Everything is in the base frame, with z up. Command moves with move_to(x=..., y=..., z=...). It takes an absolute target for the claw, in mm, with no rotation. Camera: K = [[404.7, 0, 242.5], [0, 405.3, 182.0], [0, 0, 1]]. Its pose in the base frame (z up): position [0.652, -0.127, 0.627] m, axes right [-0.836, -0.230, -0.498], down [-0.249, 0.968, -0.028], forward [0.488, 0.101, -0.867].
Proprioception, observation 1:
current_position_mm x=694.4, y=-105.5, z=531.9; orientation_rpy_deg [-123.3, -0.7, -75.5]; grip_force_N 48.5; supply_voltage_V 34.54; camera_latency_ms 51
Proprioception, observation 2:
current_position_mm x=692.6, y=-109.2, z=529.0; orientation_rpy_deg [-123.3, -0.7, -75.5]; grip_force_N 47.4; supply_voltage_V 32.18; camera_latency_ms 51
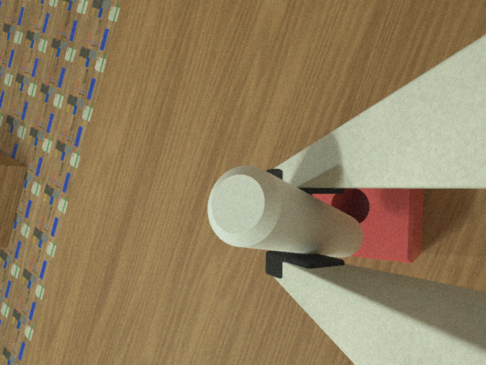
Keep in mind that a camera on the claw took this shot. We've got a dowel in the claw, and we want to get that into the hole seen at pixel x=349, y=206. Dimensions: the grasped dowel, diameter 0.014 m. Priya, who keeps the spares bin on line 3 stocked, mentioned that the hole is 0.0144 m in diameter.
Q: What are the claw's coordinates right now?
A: x=692.6, y=-109.2, z=529.0
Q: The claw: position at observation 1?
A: x=694.4, y=-105.5, z=531.9
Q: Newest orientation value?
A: [-123.3, -0.7, -75.5]
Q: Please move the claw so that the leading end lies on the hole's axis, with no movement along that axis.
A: move_to(x=697.7, y=-117.2, z=529.0)
